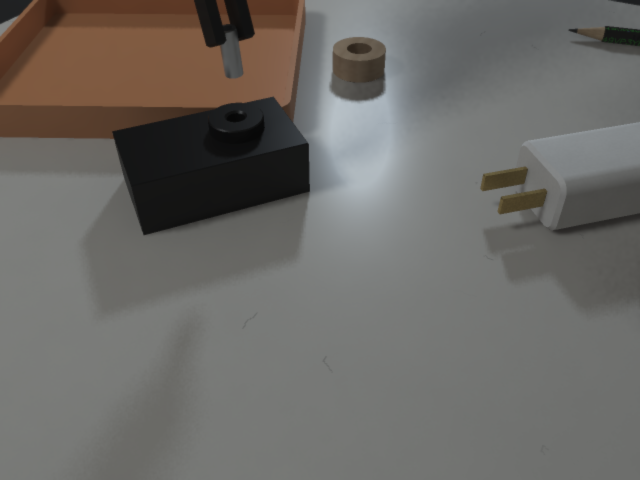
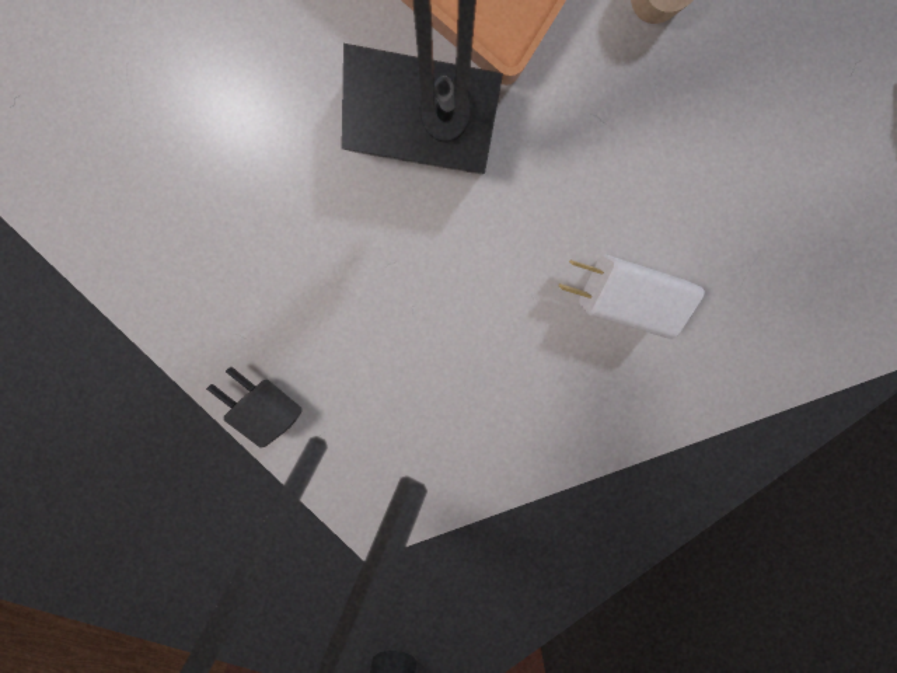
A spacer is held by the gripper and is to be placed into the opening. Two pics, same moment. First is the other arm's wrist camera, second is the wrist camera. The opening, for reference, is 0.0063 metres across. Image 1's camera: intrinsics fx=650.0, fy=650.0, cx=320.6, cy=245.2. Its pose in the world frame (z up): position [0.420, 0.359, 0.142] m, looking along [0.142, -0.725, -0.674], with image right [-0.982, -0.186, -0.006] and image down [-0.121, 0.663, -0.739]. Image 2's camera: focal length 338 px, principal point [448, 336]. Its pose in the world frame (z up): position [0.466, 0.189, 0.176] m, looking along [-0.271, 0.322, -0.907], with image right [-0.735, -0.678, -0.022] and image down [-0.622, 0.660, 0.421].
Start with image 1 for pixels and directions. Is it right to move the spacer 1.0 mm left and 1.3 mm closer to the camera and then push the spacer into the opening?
No. Tilt the spacer's rear end 3.0° right, pivoting on its leading end. Then make that move, and push it straight in.
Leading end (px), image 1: [234, 73]
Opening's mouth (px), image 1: [235, 116]
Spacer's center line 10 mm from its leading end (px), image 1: [229, 45]
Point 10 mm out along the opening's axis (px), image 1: [232, 89]
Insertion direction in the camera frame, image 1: [0.01, 0.74, 0.67]
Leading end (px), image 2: [447, 100]
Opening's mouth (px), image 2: [445, 111]
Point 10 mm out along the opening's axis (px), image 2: [444, 106]
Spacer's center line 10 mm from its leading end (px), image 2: [445, 93]
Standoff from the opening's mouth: 15.0 mm
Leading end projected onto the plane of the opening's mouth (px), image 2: [448, 109]
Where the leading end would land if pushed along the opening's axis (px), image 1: [238, 114]

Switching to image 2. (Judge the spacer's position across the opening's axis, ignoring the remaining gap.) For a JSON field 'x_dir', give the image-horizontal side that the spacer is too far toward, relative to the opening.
right

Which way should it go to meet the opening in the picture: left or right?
Left

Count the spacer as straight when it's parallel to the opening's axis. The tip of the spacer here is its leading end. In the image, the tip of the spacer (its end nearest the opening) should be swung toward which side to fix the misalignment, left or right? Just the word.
left

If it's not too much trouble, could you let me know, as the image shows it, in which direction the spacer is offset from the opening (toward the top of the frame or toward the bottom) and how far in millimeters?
Toward the top of the frame, 0.8 mm

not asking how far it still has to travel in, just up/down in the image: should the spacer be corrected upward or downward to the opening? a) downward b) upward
a
